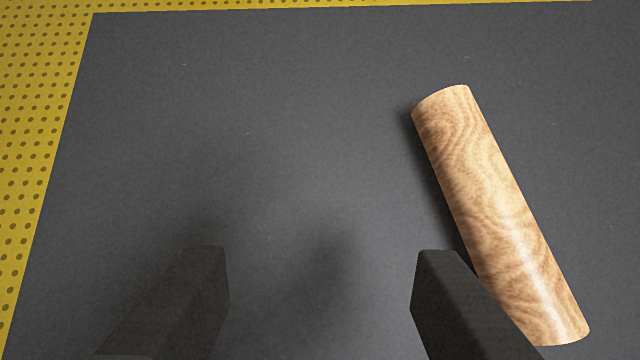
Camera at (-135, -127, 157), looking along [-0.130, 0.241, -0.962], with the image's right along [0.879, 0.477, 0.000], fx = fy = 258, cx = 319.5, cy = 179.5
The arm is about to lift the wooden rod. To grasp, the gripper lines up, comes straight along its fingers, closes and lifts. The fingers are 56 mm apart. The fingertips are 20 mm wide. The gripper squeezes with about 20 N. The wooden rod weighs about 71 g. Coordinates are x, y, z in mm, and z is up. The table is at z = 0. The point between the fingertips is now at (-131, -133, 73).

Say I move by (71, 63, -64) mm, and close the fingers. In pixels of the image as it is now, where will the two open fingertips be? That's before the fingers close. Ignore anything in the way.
(434, 226) and (534, 228)

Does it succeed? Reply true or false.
true
